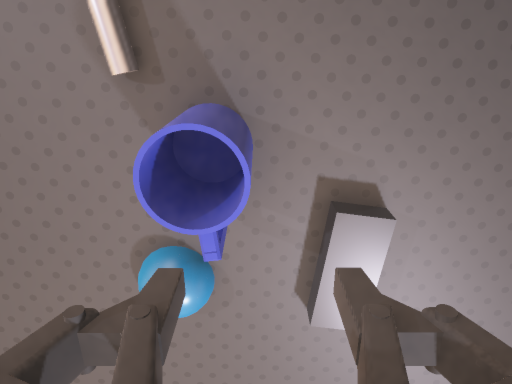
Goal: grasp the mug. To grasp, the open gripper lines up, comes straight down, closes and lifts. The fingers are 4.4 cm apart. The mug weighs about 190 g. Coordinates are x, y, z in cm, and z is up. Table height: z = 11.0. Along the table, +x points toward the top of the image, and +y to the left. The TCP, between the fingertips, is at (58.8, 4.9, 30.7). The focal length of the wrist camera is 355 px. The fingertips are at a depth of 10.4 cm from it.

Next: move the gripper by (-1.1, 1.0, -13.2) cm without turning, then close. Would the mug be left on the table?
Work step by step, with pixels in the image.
Open fingertips: (210, 176) and (277, 176)
Their height above the table: 6.5 cm
Way in: clear.
The fingers overlap it by 2.6 cm from their tips.
Width at the pads: 0.6 cm
Once gripped, the pads press on it about 5° from head-on.
Weight: about 190 g
Center of mass: (205, 167), 3.1 cm horizontally from the middle of where it's gripped
The pads can hold that.
Answer: No.

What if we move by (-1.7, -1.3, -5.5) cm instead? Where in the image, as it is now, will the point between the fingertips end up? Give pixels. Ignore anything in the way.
(286, 242)

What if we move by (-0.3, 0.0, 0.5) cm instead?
(259, 299)

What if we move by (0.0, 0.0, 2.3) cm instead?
(259, 339)
